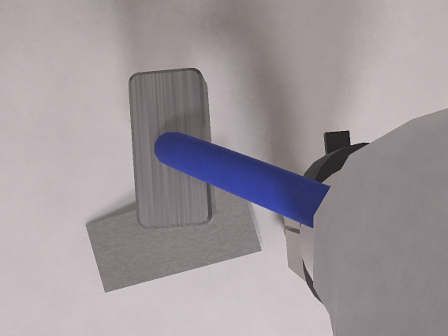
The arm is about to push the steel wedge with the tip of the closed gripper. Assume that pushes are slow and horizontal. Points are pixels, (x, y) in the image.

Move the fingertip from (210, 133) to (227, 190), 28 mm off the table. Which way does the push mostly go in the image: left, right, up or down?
down

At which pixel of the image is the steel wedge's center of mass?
(194, 229)

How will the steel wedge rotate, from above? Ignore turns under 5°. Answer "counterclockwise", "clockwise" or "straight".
clockwise
